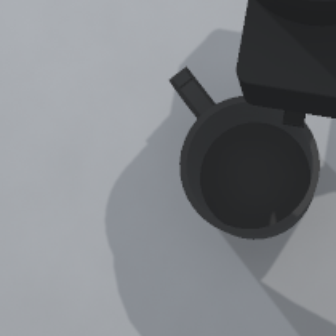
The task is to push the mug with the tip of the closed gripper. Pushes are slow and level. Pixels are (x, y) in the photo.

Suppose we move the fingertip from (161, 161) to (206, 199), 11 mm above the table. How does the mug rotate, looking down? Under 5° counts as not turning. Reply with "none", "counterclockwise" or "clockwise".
counterclockwise
